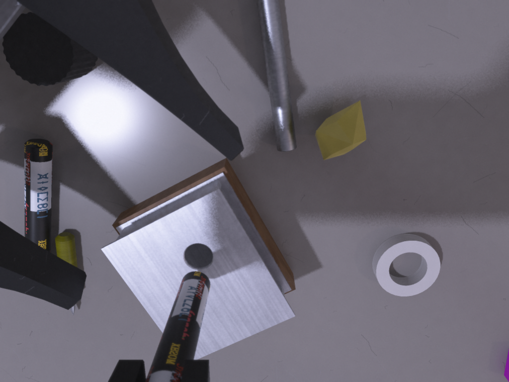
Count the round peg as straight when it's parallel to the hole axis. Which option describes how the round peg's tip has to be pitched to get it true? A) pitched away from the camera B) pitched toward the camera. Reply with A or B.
B

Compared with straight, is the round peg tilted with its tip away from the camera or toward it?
It's tilted with its tip away from the camera.

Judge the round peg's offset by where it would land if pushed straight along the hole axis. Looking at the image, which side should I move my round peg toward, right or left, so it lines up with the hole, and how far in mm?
Left, 2 mm

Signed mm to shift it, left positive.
2 mm

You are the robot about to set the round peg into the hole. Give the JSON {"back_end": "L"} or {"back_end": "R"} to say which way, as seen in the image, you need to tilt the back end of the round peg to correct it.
{"back_end": "R"}

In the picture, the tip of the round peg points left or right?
right

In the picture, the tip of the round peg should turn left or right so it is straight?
left

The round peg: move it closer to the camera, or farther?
Closer
